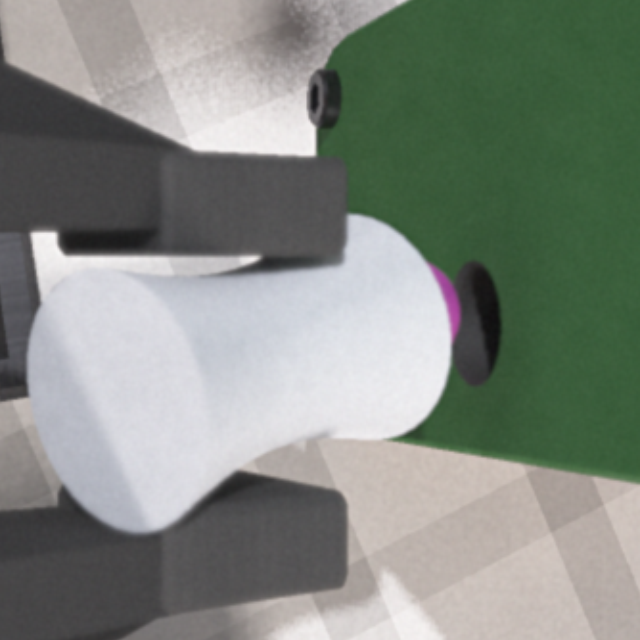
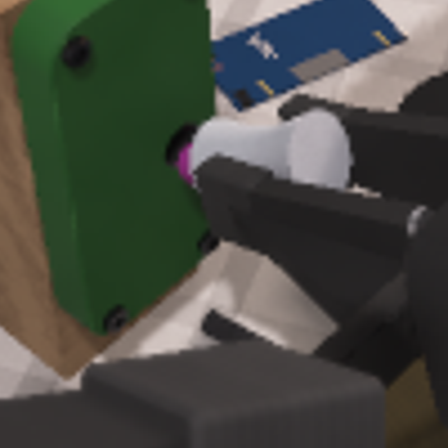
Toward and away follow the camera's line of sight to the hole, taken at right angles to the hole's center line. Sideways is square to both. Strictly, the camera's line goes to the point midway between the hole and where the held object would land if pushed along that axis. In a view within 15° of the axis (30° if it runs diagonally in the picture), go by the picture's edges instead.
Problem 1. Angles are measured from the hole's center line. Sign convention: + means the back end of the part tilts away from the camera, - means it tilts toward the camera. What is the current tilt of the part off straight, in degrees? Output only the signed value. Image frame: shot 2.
-20

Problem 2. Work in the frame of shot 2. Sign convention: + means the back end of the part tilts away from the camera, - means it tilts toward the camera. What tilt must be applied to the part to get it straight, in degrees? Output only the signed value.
+20

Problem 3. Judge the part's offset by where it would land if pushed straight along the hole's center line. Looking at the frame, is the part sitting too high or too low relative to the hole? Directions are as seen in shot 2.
Too low

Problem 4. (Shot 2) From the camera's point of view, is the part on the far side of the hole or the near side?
The far side

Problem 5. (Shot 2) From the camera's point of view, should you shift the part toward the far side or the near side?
The near side

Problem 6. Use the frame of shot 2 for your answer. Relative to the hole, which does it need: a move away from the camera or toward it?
toward

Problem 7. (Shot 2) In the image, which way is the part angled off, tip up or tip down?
Tip down

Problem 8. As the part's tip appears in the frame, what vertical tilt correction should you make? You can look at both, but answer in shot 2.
Tip tilted up

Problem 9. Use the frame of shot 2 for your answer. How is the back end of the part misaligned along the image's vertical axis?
Tilted up
